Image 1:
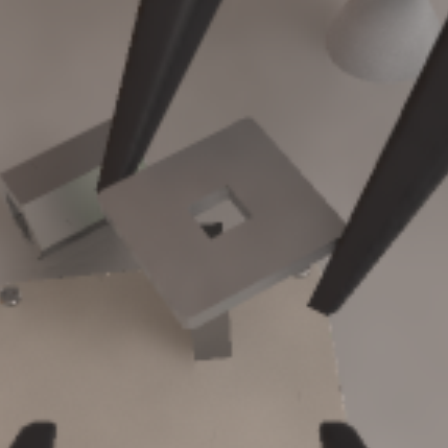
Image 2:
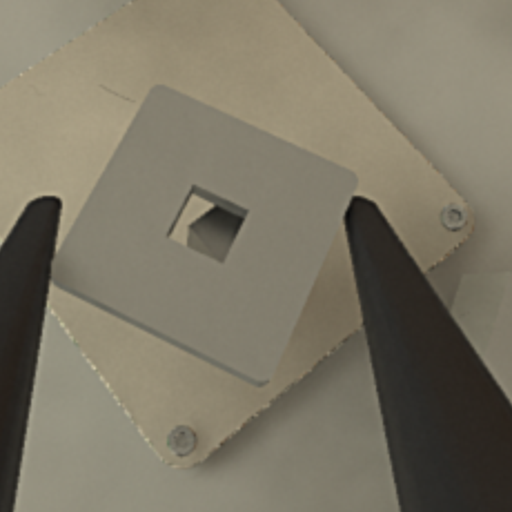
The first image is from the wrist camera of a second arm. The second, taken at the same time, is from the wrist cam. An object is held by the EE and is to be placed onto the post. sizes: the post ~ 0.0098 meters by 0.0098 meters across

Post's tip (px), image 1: (202, 241)
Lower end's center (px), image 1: (220, 225)
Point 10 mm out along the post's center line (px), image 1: (199, 213)
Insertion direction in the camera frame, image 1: [0.08, 0.54, 0.83]
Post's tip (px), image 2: (225, 229)
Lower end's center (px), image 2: (206, 232)
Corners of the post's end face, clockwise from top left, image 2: (188, 225), (229, 194), (263, 234), (221, 266)
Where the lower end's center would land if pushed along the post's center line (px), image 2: (204, 241)
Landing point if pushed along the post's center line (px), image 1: (222, 241)

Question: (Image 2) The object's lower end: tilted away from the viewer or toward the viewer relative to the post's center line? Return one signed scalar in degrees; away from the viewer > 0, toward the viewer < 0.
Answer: -1.9

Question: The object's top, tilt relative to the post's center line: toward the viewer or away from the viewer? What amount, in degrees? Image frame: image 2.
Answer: Away, 1.9 deg

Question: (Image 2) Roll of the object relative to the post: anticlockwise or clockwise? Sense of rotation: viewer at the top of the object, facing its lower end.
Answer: Anticlockwise

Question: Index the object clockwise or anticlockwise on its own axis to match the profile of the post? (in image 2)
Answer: Clockwise

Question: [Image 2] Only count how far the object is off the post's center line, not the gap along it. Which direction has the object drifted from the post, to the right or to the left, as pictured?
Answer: It has drifted to the left.

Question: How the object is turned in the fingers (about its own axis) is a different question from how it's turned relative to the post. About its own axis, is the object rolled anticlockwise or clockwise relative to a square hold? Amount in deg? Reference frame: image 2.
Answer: Clockwise, 26.0 deg

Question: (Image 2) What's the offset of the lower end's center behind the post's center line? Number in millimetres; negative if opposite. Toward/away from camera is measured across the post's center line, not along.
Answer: -2.9

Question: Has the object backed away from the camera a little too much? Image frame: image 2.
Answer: No

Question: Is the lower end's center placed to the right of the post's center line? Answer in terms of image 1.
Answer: Yes
